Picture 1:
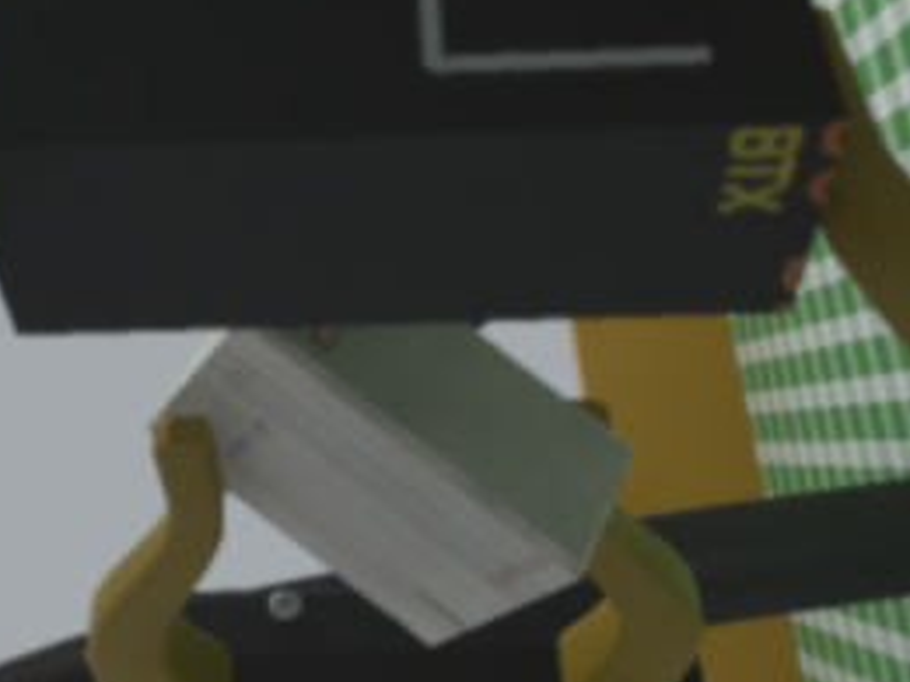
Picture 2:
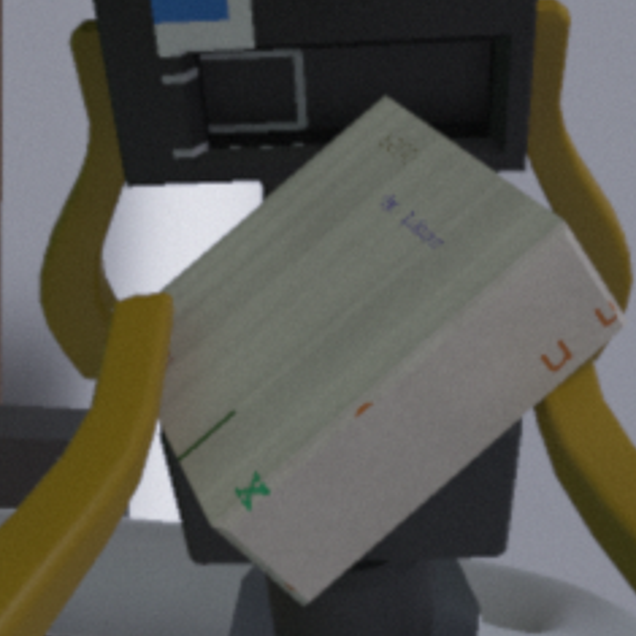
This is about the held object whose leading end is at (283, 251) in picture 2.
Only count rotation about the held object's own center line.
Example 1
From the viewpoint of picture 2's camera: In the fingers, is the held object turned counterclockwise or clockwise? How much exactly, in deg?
Counterclockwise, 33°
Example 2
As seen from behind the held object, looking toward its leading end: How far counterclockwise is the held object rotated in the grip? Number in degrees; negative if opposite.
33
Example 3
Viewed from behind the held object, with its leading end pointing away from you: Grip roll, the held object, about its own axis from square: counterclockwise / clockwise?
Counterclockwise
